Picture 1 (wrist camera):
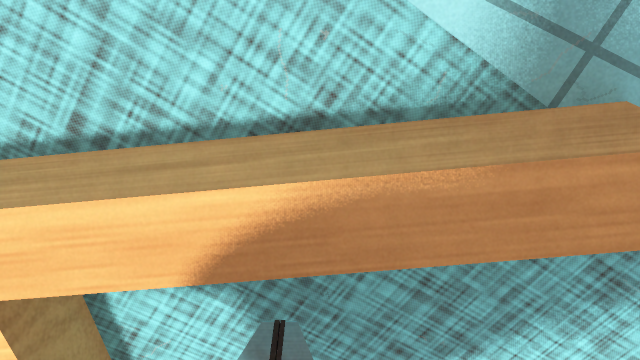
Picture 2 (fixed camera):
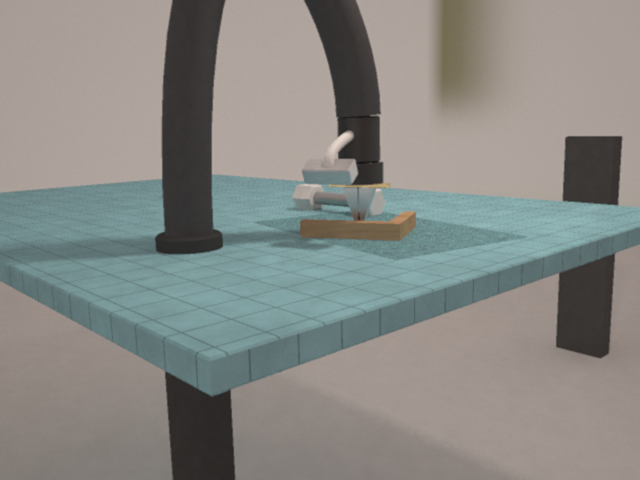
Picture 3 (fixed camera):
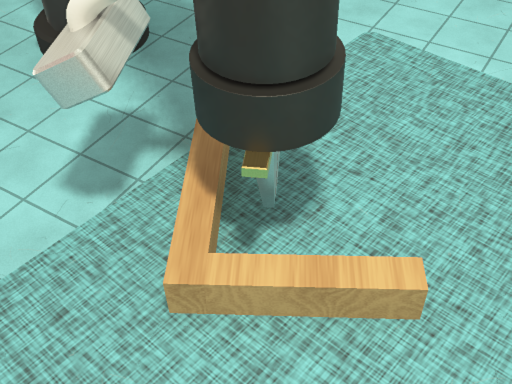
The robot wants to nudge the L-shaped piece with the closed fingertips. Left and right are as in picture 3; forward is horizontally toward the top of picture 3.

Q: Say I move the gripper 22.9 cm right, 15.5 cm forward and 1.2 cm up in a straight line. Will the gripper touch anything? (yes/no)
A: yes
